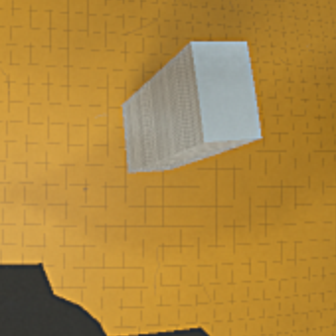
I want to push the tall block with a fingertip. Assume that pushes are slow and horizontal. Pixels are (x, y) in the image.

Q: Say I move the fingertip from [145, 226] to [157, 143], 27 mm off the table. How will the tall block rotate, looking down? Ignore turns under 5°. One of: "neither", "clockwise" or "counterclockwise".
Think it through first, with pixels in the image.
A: In the image, it goes mostly up.
The center of mass is at [178, 118]. Projected to the push's height, it's at [159, 129].
The push's line passes through the center of mass.
Pushing up, through the center of mass, slides it with almost no turn.
Answer: neither
